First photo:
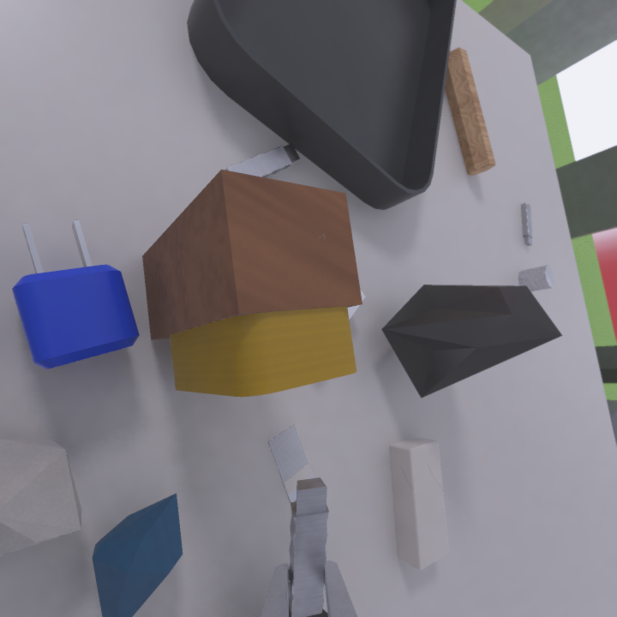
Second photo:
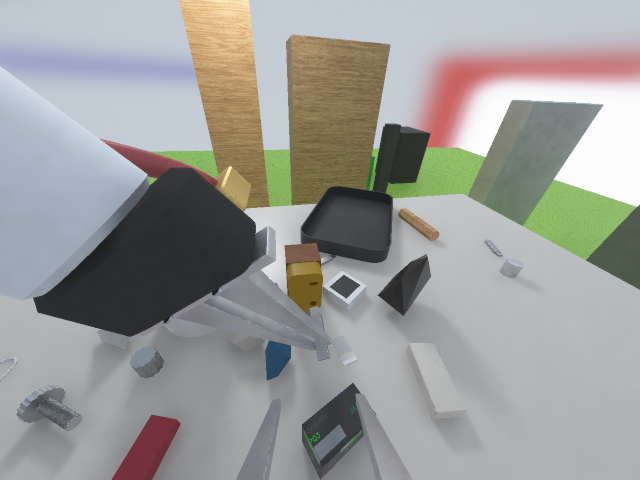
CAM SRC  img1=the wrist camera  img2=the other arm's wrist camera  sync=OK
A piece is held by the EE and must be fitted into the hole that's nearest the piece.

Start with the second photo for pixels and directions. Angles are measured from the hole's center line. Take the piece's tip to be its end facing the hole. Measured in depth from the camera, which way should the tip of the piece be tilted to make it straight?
Away from the camera
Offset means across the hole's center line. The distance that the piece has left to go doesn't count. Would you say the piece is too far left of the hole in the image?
Yes
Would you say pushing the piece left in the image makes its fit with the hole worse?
Yes
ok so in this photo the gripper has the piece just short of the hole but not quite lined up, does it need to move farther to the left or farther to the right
farther to the right
